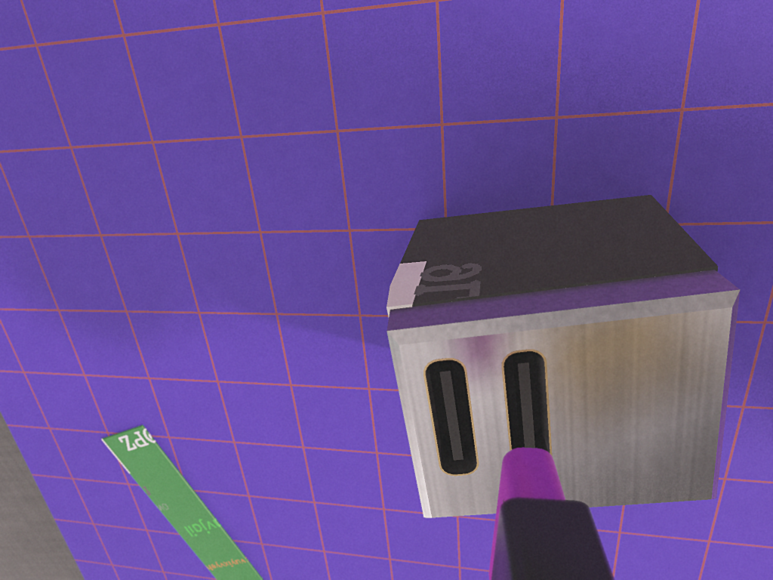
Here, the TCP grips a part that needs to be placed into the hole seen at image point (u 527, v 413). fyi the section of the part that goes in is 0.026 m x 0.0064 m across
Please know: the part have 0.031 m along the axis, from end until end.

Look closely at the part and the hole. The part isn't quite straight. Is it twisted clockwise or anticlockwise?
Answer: clockwise
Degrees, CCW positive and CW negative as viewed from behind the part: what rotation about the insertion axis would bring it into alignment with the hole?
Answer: 10°
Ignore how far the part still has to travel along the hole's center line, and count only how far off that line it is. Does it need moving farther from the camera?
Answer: Yes.
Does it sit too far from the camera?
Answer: No.
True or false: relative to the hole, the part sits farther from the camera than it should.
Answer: False
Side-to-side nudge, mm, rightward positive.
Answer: 5 mm
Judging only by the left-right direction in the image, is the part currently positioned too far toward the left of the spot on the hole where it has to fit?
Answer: Yes
